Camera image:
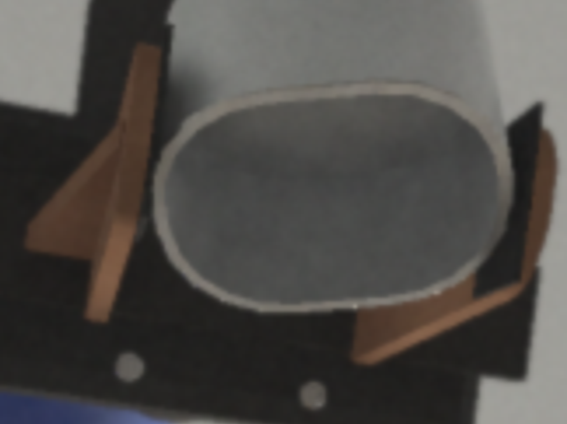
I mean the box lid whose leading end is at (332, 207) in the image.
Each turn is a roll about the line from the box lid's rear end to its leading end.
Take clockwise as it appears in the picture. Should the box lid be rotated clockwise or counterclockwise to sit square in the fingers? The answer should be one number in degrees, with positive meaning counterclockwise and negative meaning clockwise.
-19
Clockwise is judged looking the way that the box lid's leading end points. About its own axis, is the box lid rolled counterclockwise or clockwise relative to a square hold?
Clockwise
